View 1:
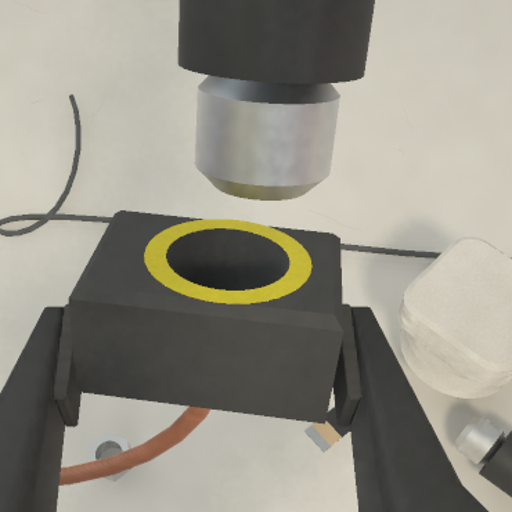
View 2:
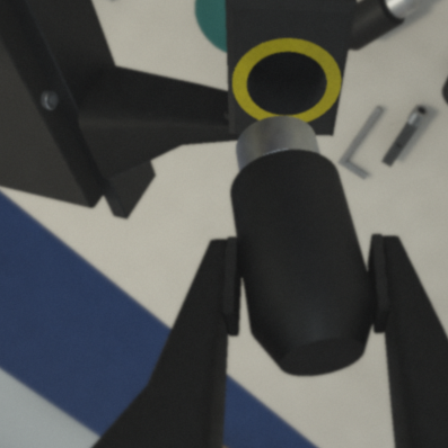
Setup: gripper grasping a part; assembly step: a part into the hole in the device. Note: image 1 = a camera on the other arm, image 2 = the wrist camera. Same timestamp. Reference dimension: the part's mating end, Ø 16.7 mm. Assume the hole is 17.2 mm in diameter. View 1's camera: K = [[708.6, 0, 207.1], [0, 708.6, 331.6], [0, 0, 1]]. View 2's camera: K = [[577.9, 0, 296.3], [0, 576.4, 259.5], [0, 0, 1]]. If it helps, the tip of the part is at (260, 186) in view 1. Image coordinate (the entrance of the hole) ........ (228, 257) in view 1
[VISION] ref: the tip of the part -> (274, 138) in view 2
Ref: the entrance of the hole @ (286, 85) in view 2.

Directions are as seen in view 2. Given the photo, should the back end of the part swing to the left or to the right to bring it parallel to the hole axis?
left

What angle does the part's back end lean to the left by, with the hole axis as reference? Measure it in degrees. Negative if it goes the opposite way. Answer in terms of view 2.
-8

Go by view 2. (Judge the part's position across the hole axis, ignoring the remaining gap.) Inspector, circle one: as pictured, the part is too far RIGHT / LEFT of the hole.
Left

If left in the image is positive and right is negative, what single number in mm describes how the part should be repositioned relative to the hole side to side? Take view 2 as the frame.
-3.1 mm

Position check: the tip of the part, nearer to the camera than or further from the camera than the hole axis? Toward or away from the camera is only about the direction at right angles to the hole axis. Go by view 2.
further

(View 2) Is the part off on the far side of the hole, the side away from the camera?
Yes

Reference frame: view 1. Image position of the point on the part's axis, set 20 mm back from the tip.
(275, 11)

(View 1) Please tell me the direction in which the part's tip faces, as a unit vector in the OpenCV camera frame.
[-0.05, 0.88, 0.47]

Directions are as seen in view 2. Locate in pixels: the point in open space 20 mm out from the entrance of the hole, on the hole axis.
(290, 154)

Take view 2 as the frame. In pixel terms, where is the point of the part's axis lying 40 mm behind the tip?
(310, 304)

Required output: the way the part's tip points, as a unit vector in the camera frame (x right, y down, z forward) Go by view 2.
[-0.17, -0.82, 0.55]

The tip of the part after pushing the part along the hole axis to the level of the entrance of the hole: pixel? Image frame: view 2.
(273, 97)

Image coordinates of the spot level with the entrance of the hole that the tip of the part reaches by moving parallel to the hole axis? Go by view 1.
(251, 270)

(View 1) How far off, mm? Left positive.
-3.4 mm

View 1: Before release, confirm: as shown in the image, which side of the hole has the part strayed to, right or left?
Right
